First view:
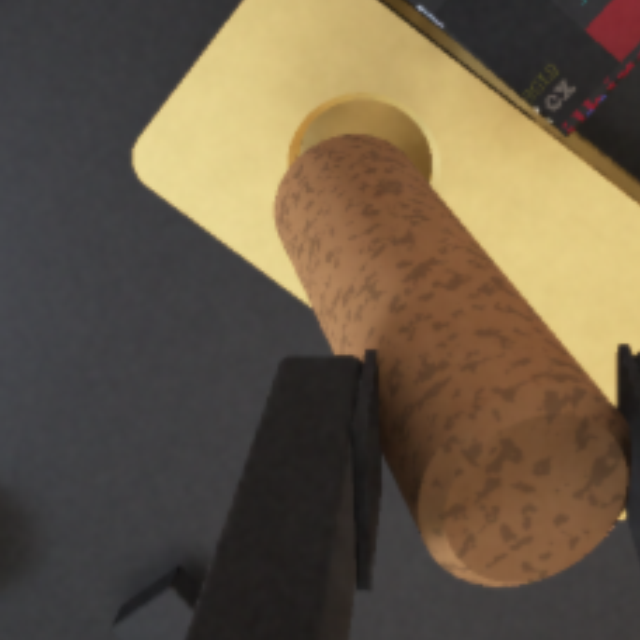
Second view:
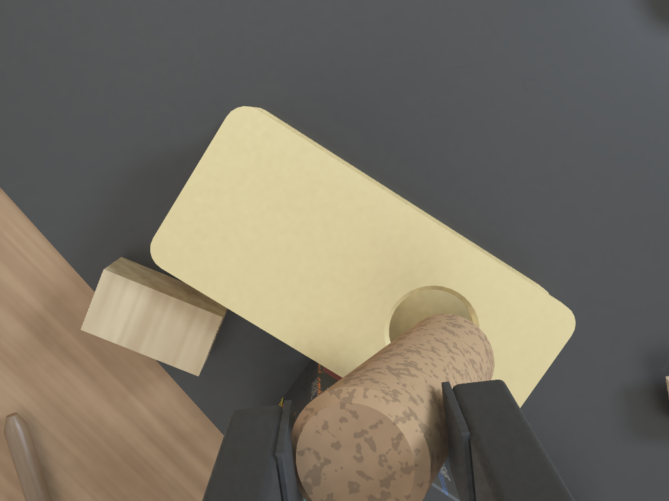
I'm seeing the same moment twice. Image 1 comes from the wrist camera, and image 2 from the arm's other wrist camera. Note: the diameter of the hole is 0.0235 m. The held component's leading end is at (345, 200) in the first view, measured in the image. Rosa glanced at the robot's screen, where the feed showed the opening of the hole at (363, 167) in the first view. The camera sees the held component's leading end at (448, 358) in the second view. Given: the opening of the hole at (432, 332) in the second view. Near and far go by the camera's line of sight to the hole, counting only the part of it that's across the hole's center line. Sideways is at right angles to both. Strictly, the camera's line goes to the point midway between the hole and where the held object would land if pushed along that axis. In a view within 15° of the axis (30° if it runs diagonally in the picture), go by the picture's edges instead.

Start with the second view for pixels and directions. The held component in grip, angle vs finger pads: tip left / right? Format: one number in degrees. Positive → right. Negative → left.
18
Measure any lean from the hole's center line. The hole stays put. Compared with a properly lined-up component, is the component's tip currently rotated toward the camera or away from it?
The tip is rotated 14° away from the camera.
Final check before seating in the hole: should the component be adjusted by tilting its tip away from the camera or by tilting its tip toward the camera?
It should be adjusted by tilting its tip 14° toward the camera.
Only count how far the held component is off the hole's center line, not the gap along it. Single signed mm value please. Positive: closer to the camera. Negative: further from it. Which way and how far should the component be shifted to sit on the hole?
0.8
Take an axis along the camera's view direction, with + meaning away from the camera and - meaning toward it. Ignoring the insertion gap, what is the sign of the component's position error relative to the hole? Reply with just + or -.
+
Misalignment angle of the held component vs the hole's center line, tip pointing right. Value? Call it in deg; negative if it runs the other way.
15
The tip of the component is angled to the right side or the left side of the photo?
It is angled to the right side.
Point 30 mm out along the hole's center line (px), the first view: (347, 217)
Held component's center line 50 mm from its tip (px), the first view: (448, 361)
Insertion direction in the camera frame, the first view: [0.02, -0.21, 0.98]
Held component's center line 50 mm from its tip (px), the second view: (398, 414)
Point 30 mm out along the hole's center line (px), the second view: (449, 367)
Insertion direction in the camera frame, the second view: [-0.01, -0.17, 0.98]
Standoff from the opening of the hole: 2.23 cm
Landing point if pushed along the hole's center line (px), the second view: (435, 333)
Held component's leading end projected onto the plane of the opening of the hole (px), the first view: (358, 165)
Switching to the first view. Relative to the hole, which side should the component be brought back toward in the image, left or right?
Right
